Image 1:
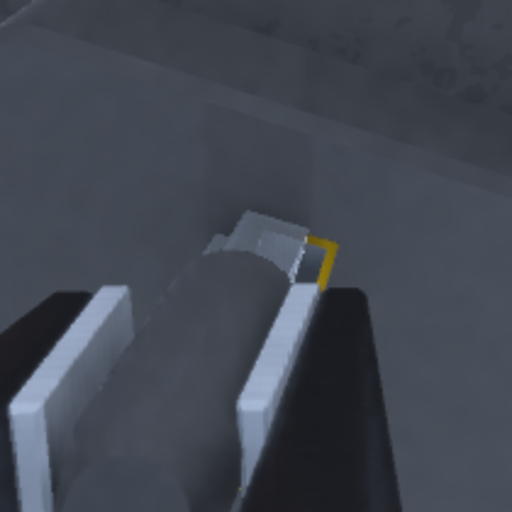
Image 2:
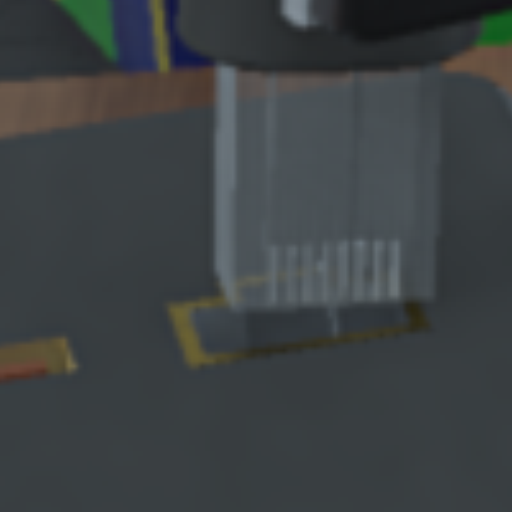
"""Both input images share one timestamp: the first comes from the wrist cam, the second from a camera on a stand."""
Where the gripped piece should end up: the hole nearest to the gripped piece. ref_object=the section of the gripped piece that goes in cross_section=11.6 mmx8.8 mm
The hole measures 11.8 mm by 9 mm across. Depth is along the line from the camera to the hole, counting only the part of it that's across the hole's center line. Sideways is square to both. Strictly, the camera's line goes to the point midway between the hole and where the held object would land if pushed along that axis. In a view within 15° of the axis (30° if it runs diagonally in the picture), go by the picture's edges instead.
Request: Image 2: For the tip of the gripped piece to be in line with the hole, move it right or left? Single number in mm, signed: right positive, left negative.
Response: -1.6

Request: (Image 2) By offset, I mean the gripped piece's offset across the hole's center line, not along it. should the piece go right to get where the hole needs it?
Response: no

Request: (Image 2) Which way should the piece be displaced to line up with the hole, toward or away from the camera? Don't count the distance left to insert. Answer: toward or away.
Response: toward

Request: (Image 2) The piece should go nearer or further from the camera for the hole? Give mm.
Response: Nearer, 2.3 mm.

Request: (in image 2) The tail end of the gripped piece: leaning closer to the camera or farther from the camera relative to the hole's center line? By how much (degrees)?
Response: Farther, 1°
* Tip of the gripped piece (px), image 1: [262, 270]
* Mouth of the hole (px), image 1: [279, 288]
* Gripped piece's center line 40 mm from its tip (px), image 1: [142, 493]
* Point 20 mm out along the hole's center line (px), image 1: [225, 404]
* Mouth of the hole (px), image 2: [298, 317]
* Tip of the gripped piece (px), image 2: [323, 285]
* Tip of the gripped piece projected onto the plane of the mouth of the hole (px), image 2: [324, 298]
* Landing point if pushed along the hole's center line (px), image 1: [264, 266]
